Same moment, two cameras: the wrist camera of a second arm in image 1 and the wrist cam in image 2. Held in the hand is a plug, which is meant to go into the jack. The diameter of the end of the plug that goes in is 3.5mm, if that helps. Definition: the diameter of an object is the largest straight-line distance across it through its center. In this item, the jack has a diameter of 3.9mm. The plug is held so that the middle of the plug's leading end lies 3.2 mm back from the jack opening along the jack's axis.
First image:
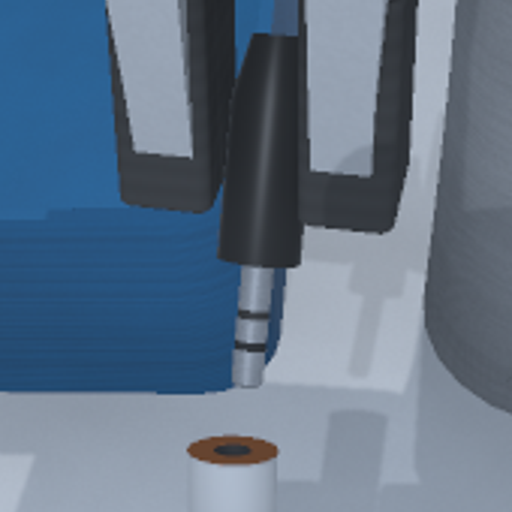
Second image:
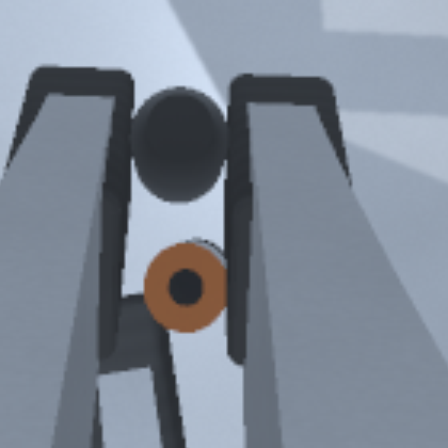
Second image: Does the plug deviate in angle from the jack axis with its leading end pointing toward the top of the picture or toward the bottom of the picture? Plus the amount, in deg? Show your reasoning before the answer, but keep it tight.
Leading end at (178, 170)
30 mm back along its center line: (179, 139)
If it were straight, that would be at (158, 166)
The difference has a component of 27.1 px toward the top of the picture
At about 11.02 px/mm, that's 27.1 / 11.02 = 2.5 mm
Its back end leans asin(2.5 / 30) = 5° that way, so its leading end points toward the bottom of the picture
Answer: Down, 5 degrees
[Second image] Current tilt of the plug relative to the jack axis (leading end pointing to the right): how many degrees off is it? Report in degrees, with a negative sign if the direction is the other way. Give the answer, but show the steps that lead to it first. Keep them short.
Leading end at (178, 170)
30 mm back along its center line: (179, 139)
If it were straight, that would be at (158, 166)
The difference has a component of 21.1 px to the right
At about 10.64 px/mm, that's 21.1 / 10.64 = 2.0 mm
Its back end leans asin(2.0 / 30) = 4° that way, so its leading end points to the left
Answer: -4
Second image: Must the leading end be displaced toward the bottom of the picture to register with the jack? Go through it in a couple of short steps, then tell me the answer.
Leading end at (178, 170), jack at (186, 287)
Gap along the axis ≈ 3.2 mm
Pushed straight in, it lands at (180, 170)
Its miss has a component of 117.1 px toward the top of the picture
Scale that way ≈ 9.38 px/mm
Offset = 117.1 / 9.38 = 12.5 mm
Answer: Yes
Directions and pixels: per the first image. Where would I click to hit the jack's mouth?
(233, 450)
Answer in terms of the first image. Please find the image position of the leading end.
(246, 386)
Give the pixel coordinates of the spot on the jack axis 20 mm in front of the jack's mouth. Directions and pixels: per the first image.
(235, 260)
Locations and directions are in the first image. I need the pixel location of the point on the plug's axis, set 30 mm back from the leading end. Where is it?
(272, 115)
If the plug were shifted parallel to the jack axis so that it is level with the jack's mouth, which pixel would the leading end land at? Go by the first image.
(246, 414)
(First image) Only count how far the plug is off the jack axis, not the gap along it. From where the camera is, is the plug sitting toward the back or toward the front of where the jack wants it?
back
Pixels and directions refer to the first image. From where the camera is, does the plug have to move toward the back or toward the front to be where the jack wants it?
front
